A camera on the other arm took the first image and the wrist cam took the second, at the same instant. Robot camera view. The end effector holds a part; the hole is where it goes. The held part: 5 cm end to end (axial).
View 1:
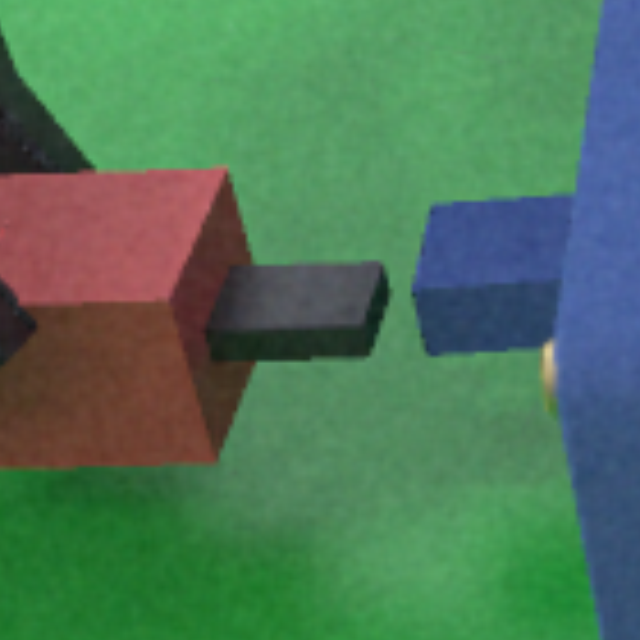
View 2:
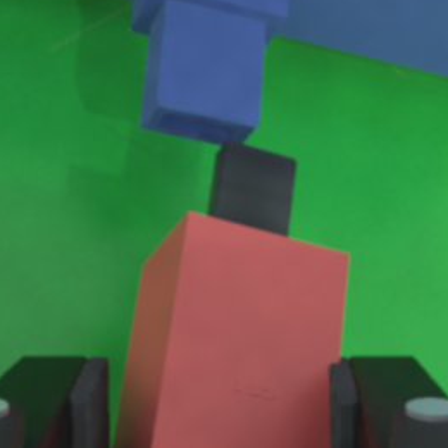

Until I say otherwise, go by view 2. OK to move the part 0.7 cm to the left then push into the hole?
No. Swing the part's back end 4° to the right, pivoting on its tip. Then make that move, and slide it straight in.
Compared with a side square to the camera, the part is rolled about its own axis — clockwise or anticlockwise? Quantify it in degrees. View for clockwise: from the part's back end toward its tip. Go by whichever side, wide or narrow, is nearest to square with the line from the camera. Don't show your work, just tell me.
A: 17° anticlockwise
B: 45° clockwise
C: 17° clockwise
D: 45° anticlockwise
C
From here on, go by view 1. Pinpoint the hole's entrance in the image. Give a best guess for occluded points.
(426, 279)
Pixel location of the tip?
(377, 309)
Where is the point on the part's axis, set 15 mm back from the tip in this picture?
(200, 314)
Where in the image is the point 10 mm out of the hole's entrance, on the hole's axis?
(310, 287)
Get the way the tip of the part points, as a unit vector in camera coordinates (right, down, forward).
[1.00, -0.03, -0.07]
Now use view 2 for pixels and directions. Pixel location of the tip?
(256, 155)
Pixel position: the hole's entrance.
(198, 128)
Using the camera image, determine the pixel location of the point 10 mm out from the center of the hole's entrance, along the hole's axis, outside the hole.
(192, 207)
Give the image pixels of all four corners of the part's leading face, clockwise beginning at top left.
(227, 139), (296, 158), (285, 170), (217, 151)
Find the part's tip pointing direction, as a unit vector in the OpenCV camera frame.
[0.12, -0.89, 0.44]
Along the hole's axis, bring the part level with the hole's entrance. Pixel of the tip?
(258, 132)
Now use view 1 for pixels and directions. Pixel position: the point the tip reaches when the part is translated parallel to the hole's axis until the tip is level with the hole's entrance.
(412, 306)
